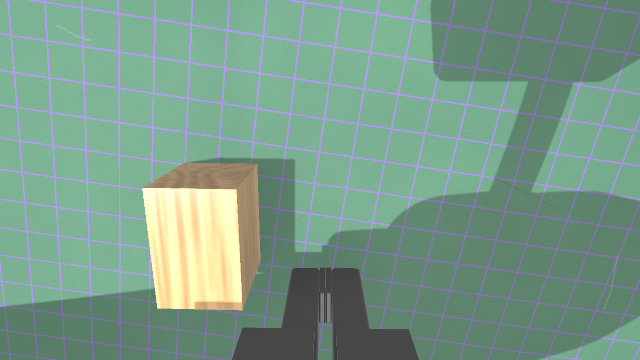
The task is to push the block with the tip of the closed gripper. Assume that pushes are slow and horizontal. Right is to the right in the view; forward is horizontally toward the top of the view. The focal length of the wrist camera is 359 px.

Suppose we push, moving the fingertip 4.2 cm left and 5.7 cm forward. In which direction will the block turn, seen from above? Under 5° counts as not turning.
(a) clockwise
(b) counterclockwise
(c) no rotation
b
